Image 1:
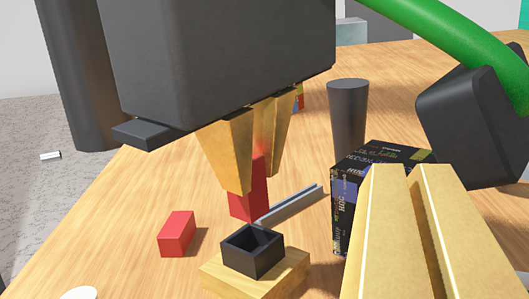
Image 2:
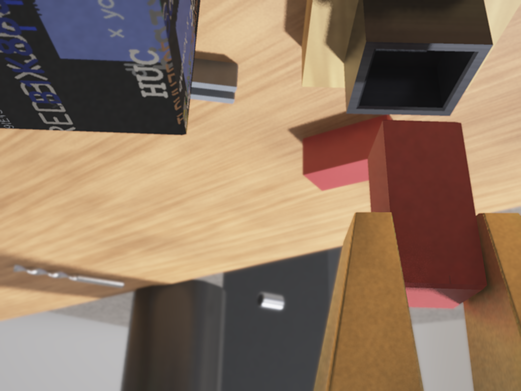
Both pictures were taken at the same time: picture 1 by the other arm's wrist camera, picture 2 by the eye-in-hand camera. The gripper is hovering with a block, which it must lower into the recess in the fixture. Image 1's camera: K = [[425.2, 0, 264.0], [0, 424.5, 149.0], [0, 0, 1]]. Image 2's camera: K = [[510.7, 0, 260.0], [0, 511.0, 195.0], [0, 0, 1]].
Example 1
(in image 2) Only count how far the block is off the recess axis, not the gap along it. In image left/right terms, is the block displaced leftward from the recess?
Yes
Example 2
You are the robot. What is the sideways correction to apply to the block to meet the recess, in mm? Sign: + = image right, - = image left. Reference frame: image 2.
+1.6 mm
